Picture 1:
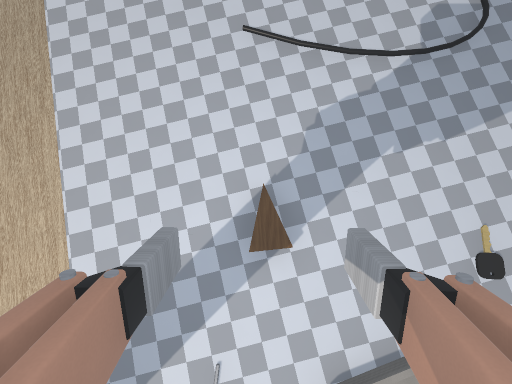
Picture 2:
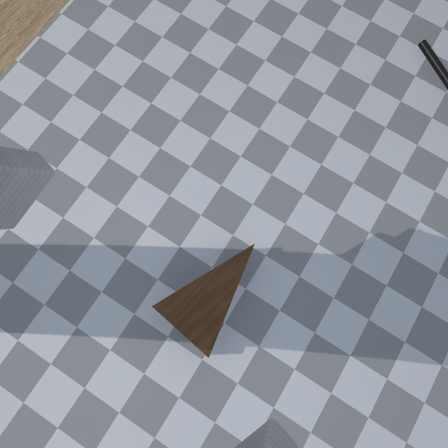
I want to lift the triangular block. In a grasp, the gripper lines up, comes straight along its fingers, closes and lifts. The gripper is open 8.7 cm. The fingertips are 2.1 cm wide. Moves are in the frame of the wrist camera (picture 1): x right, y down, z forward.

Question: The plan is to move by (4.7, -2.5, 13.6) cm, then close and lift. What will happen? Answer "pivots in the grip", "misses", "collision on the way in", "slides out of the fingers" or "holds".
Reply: collision on the way in

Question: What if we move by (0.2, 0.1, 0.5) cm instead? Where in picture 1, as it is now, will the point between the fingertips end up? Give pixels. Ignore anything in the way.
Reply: (265, 248)

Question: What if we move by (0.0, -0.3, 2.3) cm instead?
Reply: (261, 234)

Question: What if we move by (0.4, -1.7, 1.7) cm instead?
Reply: (268, 213)
